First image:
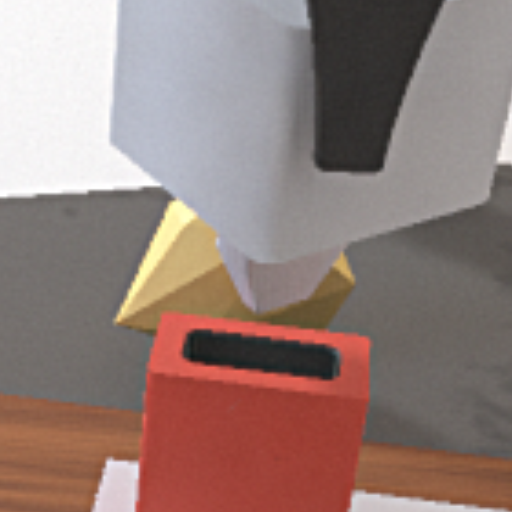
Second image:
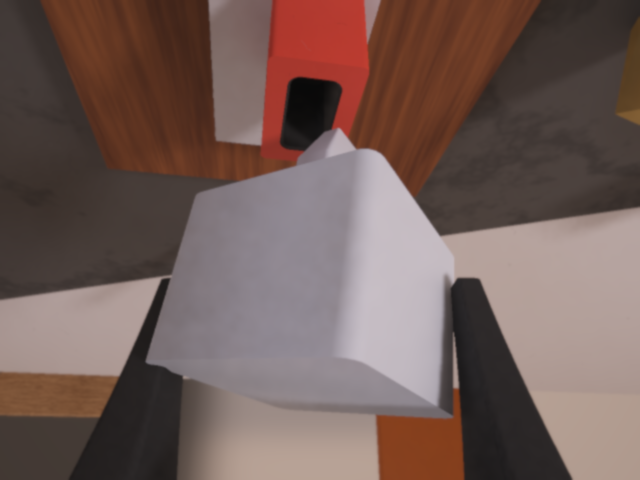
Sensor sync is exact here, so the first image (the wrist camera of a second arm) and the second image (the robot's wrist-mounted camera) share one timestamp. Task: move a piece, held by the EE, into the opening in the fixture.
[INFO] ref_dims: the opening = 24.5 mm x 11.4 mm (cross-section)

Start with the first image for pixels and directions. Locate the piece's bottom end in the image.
[276, 299]
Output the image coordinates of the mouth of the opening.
[261, 353]
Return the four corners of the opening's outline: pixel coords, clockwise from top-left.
[190, 329], [337, 347], [336, 379], [183, 360]
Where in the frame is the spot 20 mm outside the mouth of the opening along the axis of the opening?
[276, 240]
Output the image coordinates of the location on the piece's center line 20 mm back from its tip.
[292, 192]
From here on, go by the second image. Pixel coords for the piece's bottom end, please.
[342, 144]
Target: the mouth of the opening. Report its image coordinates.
[308, 118]
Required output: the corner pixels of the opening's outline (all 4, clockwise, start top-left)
[291, 77], [341, 84], [323, 151], [281, 147]
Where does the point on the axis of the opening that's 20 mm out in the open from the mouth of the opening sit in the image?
[307, 185]
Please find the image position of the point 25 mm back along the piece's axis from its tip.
[329, 232]
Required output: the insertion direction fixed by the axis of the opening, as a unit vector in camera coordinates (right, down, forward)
[0.00, -0.89, 0.45]
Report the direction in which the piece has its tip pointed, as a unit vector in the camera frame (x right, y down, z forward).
[0.13, -0.88, 0.45]
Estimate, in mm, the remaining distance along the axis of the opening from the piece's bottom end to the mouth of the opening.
6 mm
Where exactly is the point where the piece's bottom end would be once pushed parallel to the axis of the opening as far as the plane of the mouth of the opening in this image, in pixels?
[341, 125]
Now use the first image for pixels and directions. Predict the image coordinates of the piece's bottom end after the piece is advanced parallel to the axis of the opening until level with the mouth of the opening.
[271, 331]
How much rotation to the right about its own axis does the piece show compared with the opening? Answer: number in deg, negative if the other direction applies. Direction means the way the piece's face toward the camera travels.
40.7
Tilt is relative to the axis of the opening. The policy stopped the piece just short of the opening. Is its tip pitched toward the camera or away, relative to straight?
Its tip is pitched away from the camera.
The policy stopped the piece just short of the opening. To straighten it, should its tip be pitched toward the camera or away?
Its tip should be pitched toward the camera.
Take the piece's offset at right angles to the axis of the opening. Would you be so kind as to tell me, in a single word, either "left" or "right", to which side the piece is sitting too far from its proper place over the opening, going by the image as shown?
right
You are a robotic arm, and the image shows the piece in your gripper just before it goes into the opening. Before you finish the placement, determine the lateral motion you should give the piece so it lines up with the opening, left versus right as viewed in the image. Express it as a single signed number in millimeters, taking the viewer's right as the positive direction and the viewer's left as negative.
-1 mm
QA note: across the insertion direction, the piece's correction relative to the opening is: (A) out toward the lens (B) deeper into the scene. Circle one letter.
A
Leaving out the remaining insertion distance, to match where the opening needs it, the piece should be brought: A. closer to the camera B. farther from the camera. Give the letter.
A
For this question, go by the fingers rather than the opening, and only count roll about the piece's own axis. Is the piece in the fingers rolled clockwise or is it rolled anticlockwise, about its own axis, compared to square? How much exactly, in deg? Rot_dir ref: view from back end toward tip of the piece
Anticlockwise, 31.2 degrees
